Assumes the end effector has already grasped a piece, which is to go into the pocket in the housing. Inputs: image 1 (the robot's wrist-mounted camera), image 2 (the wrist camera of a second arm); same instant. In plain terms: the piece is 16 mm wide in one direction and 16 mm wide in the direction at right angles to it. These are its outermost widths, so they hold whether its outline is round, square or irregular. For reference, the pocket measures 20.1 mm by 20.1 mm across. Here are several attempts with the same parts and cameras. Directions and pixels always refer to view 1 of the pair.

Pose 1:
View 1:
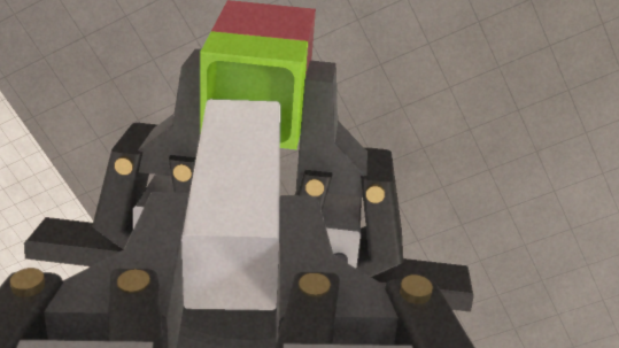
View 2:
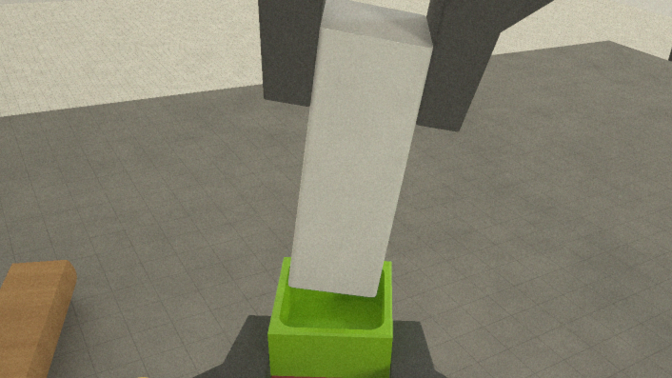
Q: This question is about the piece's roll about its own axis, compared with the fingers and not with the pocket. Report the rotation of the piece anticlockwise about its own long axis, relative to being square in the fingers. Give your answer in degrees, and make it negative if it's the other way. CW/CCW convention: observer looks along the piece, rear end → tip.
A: 0
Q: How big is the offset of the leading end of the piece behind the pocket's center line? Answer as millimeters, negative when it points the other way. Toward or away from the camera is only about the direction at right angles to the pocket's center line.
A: 2
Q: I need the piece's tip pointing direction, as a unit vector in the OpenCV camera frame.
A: [-0.03, -0.47, 0.88]
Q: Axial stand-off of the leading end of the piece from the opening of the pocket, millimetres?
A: 9 mm

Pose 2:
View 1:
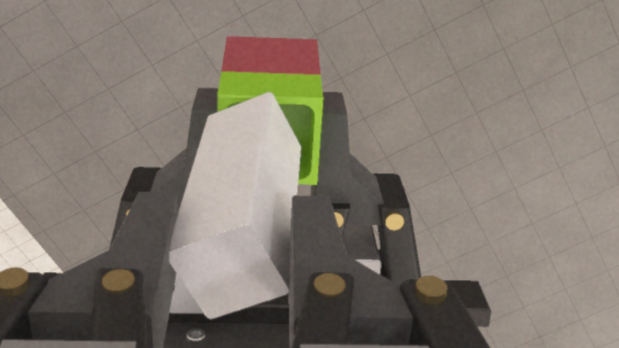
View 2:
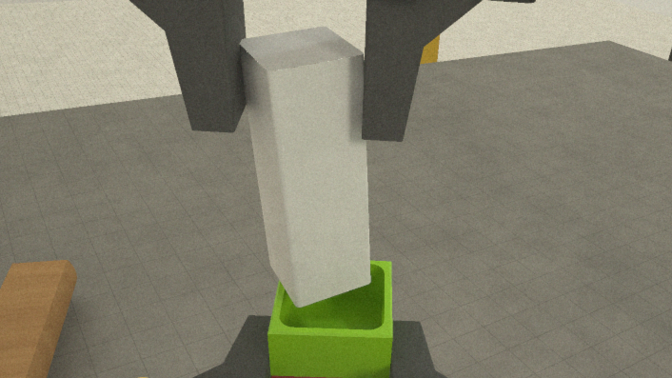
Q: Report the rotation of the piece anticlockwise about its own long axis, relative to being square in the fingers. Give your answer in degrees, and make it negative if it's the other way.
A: 28
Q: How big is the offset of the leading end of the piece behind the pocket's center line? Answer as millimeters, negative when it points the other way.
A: -4
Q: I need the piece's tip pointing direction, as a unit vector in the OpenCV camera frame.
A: [0.03, -0.47, 0.88]
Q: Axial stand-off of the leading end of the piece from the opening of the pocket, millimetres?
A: 2 mm

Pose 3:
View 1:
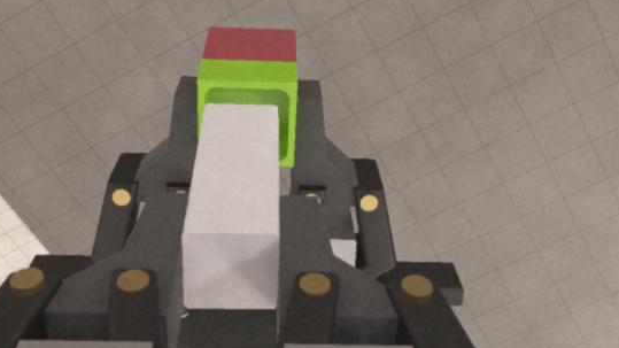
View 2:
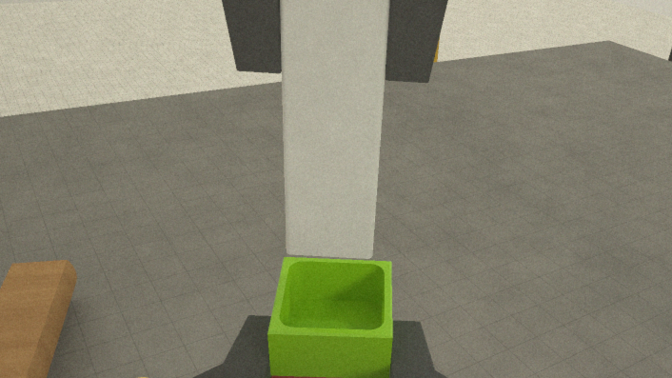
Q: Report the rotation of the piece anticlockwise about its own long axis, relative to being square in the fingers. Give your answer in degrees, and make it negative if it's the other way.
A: 0
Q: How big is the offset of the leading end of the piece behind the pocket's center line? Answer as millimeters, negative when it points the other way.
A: -4
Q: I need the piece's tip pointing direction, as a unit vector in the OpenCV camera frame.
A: [-0.04, -0.45, 0.89]
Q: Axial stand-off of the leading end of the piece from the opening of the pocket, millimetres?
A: 12 mm

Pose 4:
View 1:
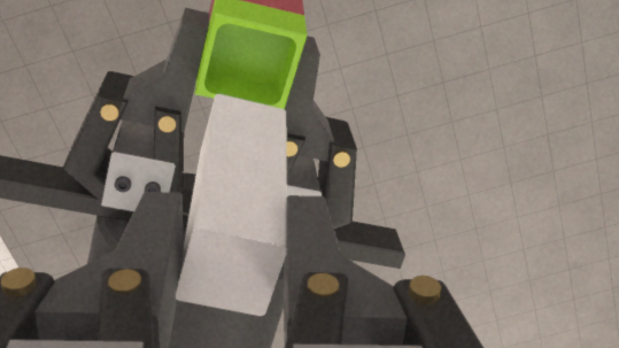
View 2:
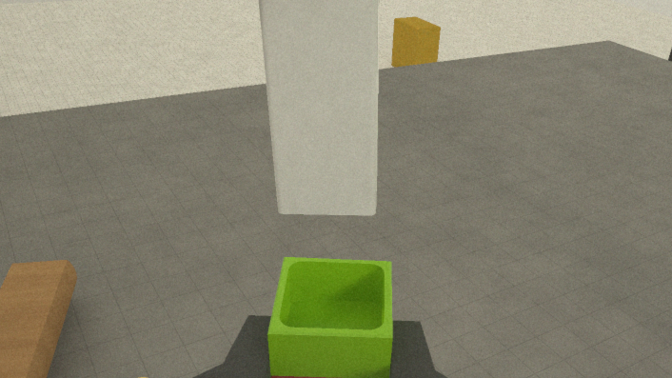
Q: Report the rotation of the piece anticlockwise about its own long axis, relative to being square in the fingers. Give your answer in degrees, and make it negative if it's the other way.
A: -13
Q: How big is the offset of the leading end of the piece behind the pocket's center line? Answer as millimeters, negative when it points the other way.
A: 3
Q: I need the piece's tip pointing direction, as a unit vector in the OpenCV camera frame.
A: [-0.03, -0.47, 0.88]
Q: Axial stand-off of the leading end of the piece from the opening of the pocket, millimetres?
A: 26 mm

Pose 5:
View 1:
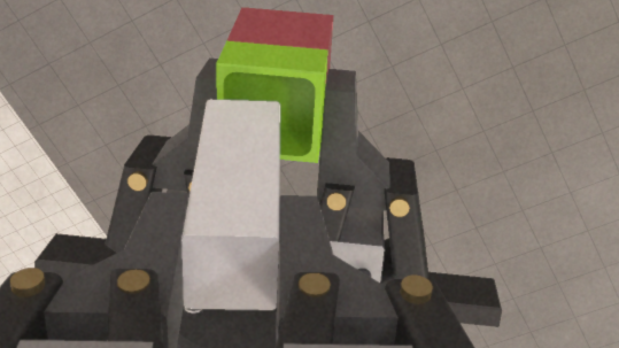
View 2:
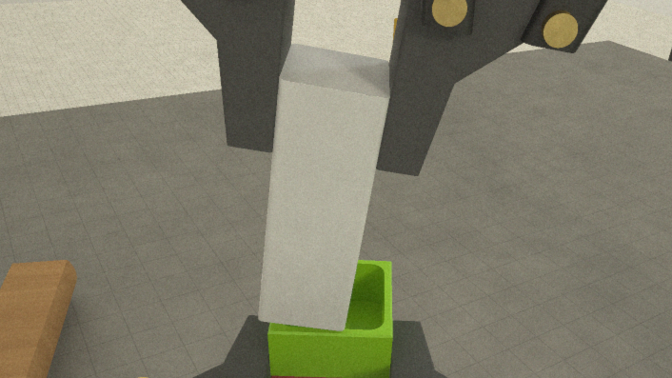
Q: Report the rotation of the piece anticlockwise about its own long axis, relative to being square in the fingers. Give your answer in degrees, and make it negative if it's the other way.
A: 0
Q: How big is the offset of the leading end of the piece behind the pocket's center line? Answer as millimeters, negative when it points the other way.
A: 5
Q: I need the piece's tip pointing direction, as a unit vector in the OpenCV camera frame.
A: [-0.03, -0.47, 0.88]
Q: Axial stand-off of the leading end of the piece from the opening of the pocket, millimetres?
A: 2 mm

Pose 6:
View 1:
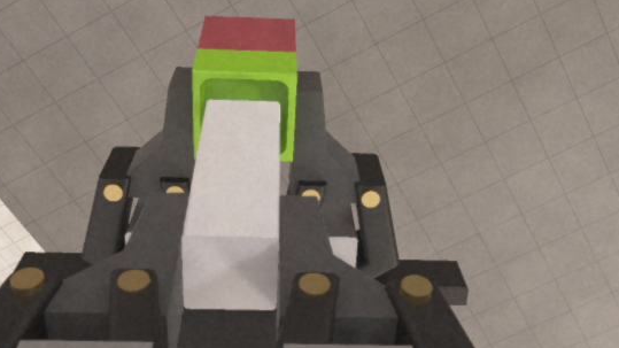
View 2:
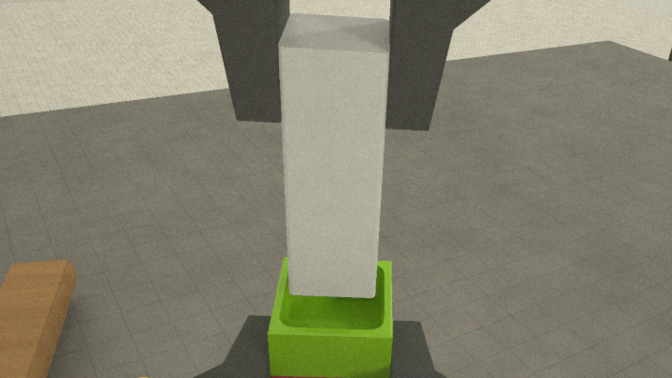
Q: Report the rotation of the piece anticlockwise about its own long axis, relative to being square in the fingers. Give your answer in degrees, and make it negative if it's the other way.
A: 0
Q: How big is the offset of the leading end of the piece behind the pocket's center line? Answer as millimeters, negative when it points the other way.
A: 0
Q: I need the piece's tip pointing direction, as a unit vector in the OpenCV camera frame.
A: [-0.03, -0.47, 0.88]
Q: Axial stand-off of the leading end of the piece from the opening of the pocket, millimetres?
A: 6 mm
